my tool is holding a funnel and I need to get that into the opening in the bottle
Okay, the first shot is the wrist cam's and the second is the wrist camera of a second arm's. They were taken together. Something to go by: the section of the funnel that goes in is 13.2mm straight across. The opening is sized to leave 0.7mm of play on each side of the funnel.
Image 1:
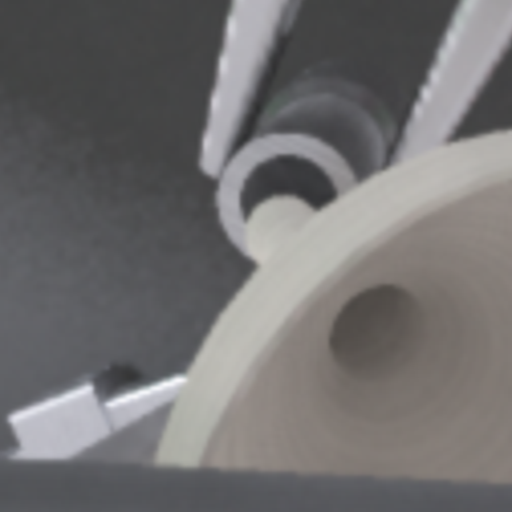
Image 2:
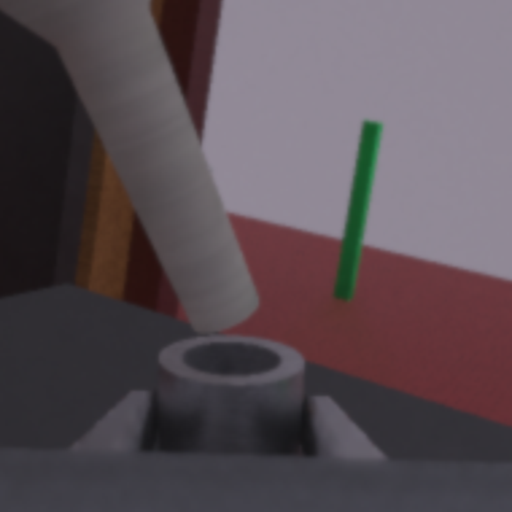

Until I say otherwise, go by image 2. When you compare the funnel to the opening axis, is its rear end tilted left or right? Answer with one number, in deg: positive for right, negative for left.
-23
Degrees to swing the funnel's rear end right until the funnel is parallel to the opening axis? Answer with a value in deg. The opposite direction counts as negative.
23
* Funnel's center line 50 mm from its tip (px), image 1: [396, 351]
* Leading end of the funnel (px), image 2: [225, 312]
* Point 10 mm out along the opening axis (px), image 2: [233, 290]
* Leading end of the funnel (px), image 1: [281, 231]
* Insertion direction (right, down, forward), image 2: [-0.04, 0.99, 0.13]
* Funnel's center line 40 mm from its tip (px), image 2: [115, 58]
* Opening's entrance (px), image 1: [289, 202]
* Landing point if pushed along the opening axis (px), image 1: [289, 220]
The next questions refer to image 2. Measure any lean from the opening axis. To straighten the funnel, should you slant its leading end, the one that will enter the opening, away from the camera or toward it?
toward
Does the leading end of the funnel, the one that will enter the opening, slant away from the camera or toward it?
away
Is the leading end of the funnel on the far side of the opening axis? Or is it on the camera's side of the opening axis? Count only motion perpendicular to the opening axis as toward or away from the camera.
Far side
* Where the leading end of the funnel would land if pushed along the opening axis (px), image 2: [224, 351]
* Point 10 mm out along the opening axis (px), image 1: [275, 220]
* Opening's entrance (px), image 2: [231, 358]
